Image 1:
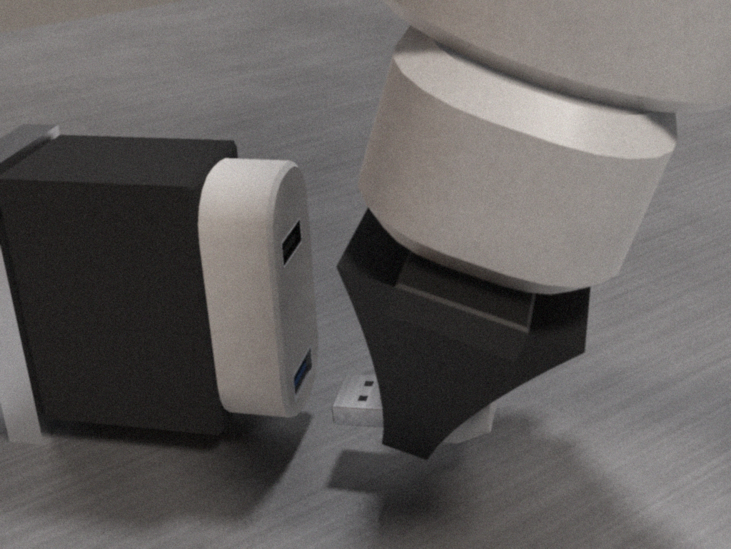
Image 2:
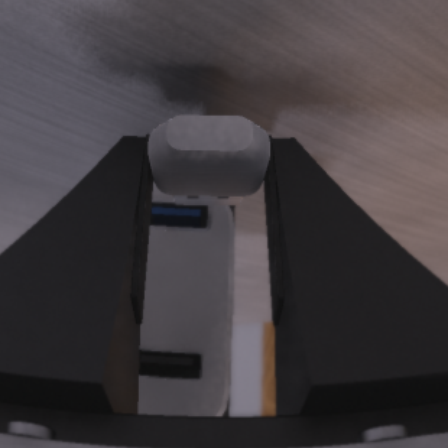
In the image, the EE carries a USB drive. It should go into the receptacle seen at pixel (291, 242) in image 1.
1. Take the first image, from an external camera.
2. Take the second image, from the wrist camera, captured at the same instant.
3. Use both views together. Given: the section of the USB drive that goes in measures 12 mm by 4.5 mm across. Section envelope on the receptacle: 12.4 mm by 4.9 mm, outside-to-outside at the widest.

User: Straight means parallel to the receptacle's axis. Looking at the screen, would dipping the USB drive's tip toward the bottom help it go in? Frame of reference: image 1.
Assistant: No
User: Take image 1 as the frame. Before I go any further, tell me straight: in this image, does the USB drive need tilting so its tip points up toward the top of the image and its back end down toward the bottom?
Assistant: Yes
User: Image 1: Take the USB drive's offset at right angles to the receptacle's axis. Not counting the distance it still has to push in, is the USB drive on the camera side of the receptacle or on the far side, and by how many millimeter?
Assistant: On the far side, 10.1 mm.
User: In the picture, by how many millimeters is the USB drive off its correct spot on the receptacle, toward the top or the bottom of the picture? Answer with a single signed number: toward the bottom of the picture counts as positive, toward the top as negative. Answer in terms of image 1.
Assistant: +30.5 mm
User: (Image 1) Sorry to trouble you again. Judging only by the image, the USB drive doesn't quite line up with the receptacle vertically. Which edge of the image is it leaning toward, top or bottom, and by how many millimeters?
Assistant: Bottom, 30.5 mm
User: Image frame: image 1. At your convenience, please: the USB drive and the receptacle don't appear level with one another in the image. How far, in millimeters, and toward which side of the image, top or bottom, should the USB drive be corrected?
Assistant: Toward the top, 30.5 mm
